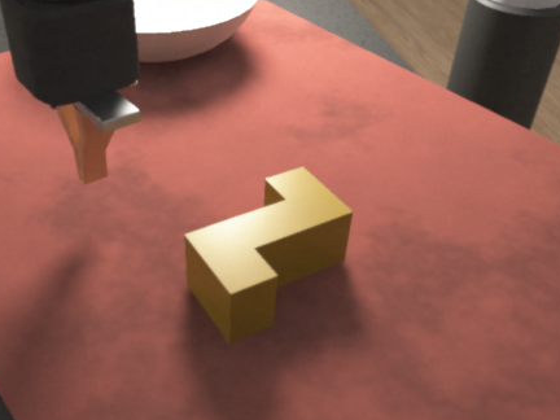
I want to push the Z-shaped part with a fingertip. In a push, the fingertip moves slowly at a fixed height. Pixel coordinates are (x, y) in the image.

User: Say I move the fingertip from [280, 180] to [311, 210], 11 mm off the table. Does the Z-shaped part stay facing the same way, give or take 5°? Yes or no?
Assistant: No
